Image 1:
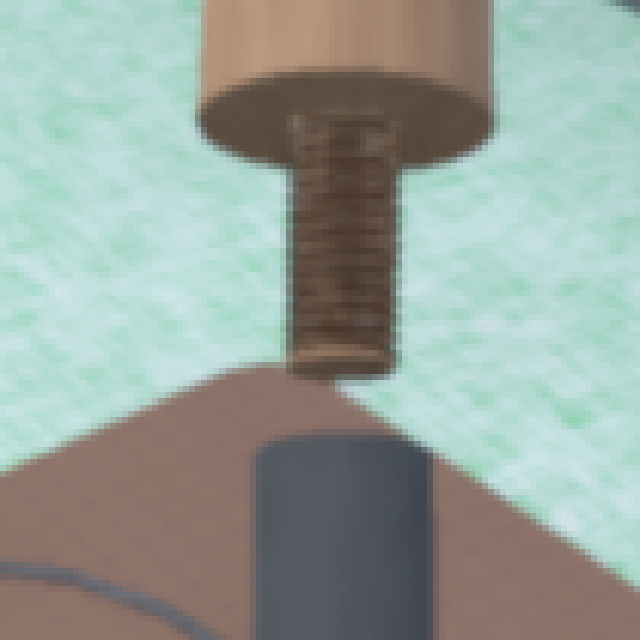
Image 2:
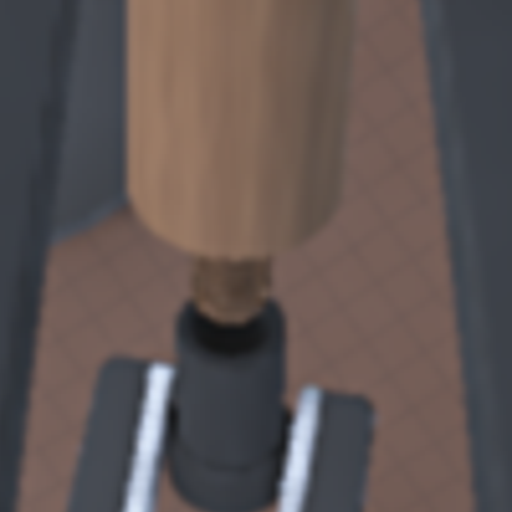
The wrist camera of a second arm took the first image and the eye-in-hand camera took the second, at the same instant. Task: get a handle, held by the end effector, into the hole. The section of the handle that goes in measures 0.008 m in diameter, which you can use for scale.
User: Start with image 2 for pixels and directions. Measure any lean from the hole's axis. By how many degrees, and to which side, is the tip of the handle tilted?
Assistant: 1.7° to the left
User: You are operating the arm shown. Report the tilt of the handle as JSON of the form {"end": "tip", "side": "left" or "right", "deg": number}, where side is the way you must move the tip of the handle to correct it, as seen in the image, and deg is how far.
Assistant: {"end": "tip", "side": "right", "deg": 1.7}
